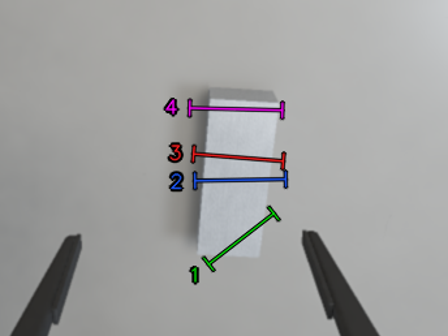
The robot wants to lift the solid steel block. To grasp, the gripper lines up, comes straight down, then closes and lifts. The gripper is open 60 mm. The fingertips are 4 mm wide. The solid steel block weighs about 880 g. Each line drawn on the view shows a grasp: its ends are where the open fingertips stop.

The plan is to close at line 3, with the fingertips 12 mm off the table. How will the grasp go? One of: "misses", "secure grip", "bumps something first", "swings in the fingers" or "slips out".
secure grip
